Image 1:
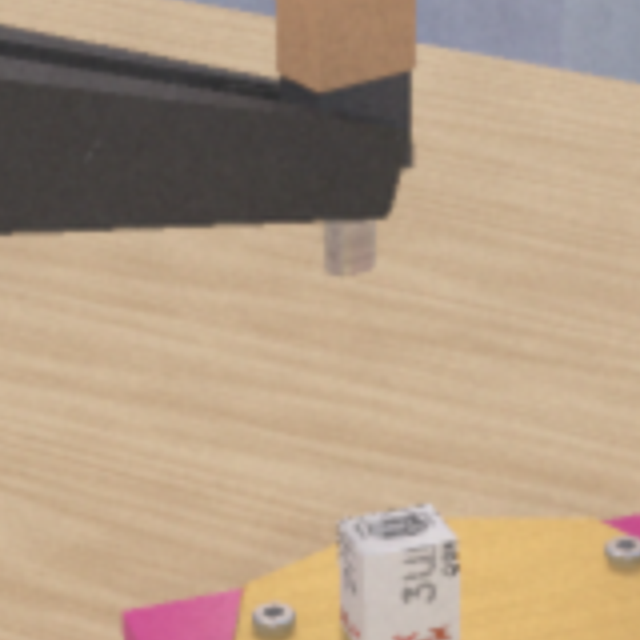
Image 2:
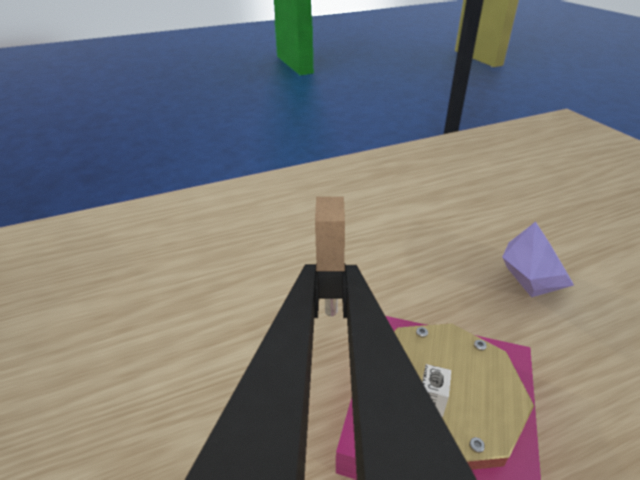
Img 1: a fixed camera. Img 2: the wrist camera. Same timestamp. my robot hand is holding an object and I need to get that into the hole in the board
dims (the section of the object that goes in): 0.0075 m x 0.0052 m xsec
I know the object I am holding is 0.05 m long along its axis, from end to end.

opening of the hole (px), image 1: (397, 527)
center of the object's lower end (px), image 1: (349, 268)
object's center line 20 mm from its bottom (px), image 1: (347, 129)
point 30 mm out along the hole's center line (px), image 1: (393, 307)
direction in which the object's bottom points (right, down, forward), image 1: [0.00, 0.92, 0.40]
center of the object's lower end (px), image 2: (331, 310)
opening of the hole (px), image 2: (436, 379)
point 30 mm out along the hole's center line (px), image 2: (449, 328)
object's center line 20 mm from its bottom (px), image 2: (330, 273)
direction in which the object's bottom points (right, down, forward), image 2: [0.02, 0.79, 0.61]
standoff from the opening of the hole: 15.2 mm
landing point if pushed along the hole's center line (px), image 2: (331, 334)
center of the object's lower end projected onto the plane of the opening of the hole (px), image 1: (352, 369)
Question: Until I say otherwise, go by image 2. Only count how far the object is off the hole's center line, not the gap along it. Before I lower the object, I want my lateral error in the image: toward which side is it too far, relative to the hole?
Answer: The left.
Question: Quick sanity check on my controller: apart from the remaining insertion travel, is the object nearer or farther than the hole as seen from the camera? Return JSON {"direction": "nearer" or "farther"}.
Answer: {"direction": "farther"}
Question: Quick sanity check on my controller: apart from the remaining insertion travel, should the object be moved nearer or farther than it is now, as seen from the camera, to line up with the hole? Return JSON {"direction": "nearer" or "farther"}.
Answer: {"direction": "nearer"}
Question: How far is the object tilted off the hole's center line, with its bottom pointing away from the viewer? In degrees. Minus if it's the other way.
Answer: -1
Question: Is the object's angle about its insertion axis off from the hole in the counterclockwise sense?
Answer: Yes.
